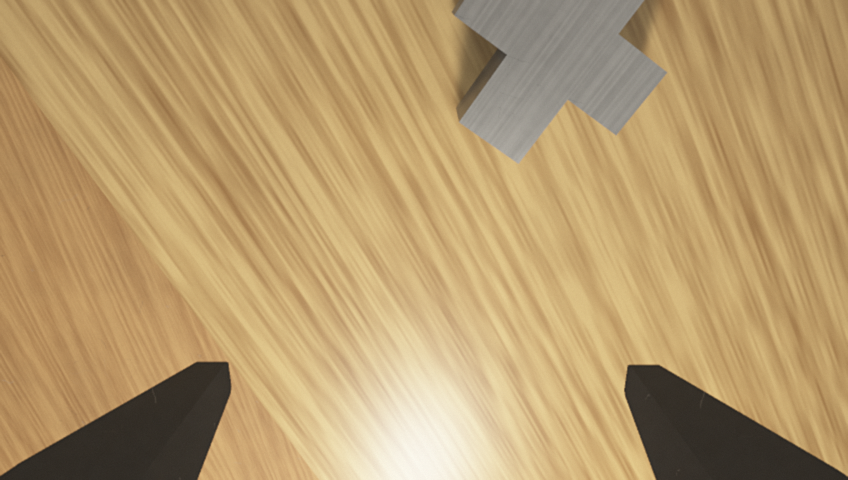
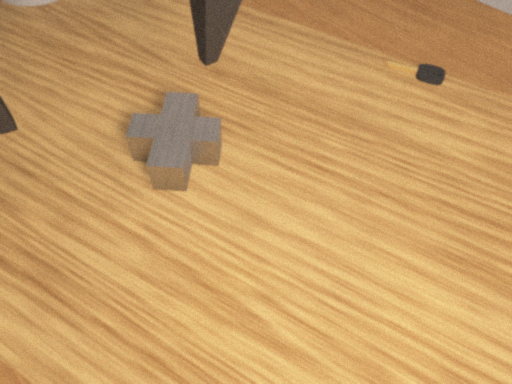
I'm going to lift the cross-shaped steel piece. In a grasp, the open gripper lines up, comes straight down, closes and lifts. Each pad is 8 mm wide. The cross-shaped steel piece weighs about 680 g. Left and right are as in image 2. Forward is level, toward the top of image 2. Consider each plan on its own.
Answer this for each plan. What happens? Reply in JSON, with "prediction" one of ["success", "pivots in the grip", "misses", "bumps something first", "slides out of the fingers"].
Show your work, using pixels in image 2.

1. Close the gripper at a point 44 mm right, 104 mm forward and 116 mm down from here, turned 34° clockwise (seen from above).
Open fingertips: (176, 118) and (280, 124)
Their height above the table: 8 mm
Way in: a finger hits the cross-shaped steel piece at (172, 103).
Answer: {"prediction": "bumps something first"}

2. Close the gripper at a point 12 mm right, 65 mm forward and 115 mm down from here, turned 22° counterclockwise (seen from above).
Open fingertips: (144, 190) and (221, 123)
Their height above the table: 9 mm
Way in: clear.
The fingers overlap it by 19 mm from their tips.
Width at the pads: 68 mm
Once gripped, the pads press on it about 15° from head-on.
Weight: about 680 g
Center of mass: (176, 139), 13 mm horizontally from the middle of where it's gripped
The pads can hold that.
Answer: {"prediction": "success"}

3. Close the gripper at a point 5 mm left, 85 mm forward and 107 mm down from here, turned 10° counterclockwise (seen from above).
Open fingertips: (116, 155) and (209, 104)
Their height above the table: 17 mm
Way in: clear.
The fingers overlap it by 11 mm from their tips.
Width at the pads: 67 mm
Once gripped, the pads press on it about 15° from head-on.
Weight: about 680 g
Center of mass: (176, 139), 13 mm horizontally from the middle of where it's gripped
The pads can hold that.
Answer: {"prediction": "success"}
